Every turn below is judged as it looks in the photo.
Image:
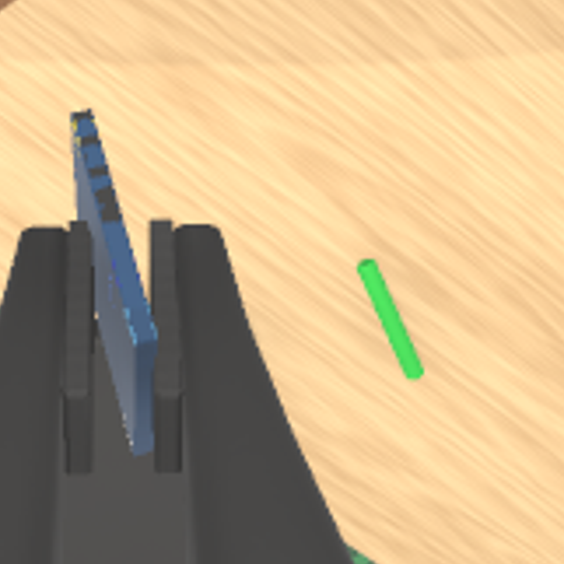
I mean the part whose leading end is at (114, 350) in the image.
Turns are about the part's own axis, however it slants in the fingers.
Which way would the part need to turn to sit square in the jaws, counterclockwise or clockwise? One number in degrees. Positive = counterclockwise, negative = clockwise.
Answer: -14

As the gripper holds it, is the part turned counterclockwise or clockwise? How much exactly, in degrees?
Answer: counterclockwise, 14°

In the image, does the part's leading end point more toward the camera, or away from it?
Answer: away
